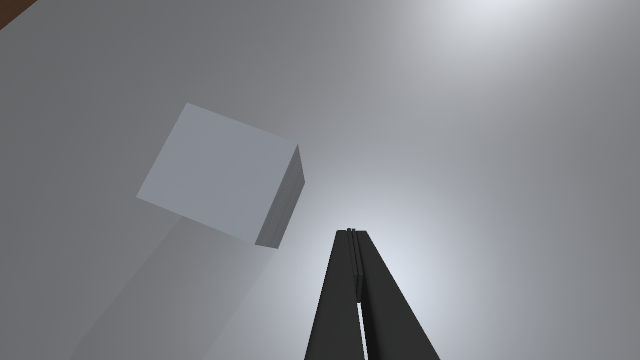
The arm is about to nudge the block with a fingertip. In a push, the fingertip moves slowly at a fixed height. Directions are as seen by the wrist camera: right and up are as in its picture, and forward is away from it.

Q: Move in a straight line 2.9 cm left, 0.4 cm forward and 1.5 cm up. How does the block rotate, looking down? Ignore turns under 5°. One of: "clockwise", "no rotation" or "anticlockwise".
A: no rotation

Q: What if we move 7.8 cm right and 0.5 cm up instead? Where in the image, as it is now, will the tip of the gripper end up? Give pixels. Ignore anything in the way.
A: [594, 225]

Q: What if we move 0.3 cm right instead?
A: [360, 241]
